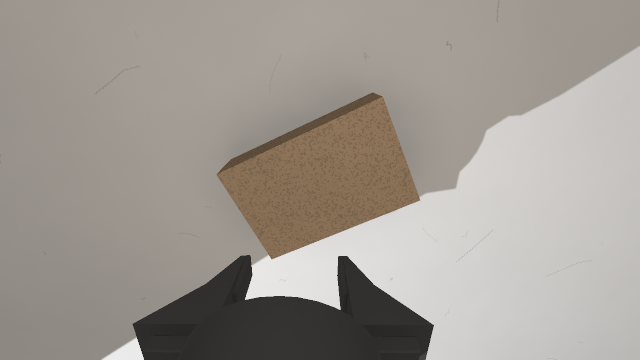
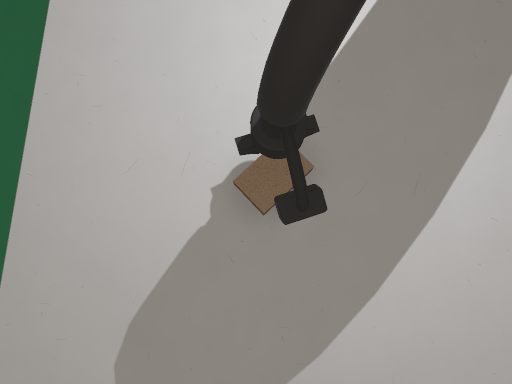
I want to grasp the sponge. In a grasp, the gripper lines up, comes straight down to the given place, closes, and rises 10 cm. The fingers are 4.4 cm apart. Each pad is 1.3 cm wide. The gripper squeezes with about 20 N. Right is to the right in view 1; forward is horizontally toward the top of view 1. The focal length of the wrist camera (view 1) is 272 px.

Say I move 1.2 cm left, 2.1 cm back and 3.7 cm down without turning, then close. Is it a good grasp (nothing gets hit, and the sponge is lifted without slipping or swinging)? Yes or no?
No

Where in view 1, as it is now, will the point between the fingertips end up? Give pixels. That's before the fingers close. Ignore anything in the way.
(282, 253)

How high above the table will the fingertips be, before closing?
1.2 cm

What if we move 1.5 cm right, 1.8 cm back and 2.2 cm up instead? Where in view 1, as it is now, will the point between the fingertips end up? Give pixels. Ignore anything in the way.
(324, 328)
